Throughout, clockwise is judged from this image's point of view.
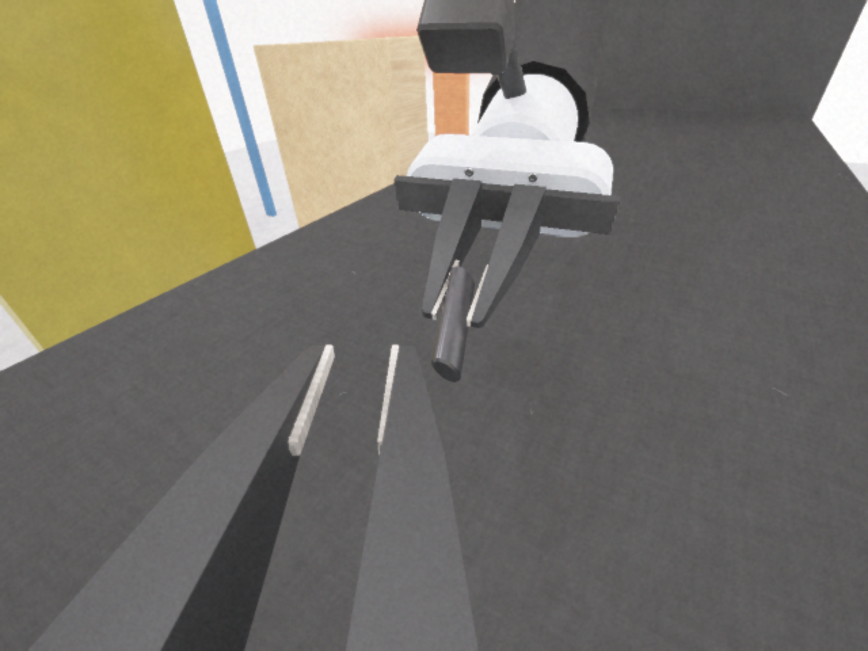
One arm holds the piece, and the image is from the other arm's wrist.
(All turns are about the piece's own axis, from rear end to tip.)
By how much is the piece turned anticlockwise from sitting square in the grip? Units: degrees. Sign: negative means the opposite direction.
29

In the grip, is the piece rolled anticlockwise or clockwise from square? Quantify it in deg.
29° anticlockwise
